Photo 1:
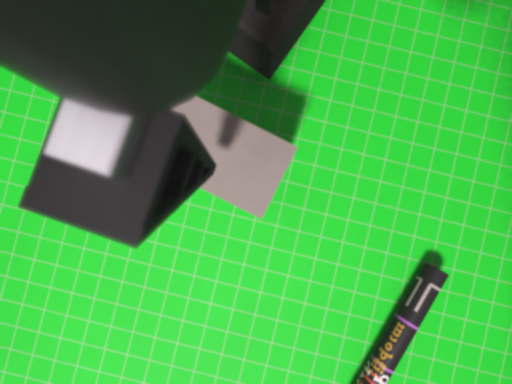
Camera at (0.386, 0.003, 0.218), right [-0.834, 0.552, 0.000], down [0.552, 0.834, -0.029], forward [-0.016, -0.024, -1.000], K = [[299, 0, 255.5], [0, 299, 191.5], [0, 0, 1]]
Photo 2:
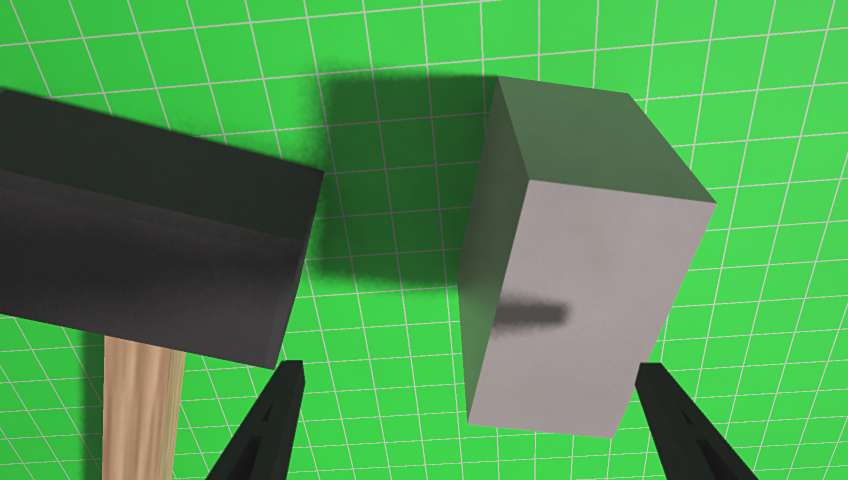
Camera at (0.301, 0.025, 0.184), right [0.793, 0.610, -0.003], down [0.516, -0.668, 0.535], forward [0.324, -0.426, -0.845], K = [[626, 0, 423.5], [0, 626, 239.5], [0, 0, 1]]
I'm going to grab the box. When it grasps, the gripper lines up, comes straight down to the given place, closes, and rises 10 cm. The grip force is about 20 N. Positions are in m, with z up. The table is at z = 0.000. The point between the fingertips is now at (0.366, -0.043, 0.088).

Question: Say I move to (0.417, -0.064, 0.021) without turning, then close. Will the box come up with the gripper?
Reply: No

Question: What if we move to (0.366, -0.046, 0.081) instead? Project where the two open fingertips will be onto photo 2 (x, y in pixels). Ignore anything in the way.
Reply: (303, 355) and (620, 357)

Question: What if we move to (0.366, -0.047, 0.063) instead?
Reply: (312, 309) and (596, 310)
